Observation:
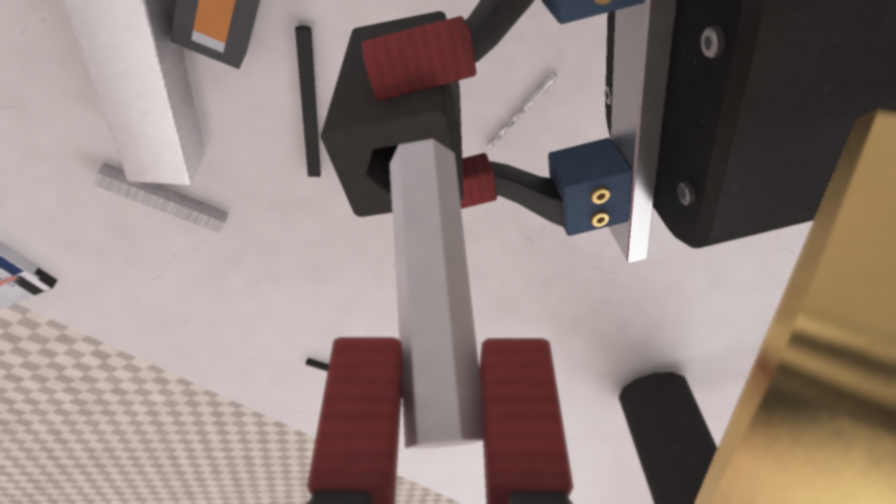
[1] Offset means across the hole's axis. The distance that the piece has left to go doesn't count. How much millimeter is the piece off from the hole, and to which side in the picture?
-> 4.8 mm to the right
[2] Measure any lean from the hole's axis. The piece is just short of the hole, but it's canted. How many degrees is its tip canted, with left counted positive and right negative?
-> +7°
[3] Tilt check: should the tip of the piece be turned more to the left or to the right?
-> right
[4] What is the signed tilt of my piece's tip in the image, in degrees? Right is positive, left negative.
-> -7°
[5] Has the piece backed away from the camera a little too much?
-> No
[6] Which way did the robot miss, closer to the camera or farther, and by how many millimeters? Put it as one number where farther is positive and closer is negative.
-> -13.2 mm
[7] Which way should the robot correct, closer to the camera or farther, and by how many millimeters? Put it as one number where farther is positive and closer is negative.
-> +13.2 mm
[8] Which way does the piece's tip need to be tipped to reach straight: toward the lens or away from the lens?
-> Away from the lens, by 19°.
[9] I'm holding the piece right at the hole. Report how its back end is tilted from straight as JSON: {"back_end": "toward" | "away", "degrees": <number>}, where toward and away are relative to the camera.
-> {"back_end": "away", "degrees": 19}
